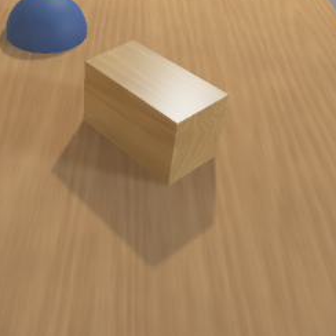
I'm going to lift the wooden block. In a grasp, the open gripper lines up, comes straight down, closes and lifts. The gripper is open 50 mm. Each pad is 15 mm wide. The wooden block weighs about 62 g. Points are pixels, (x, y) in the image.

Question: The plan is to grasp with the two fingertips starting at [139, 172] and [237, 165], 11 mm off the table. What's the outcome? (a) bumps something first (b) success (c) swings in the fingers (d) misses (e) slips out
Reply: e
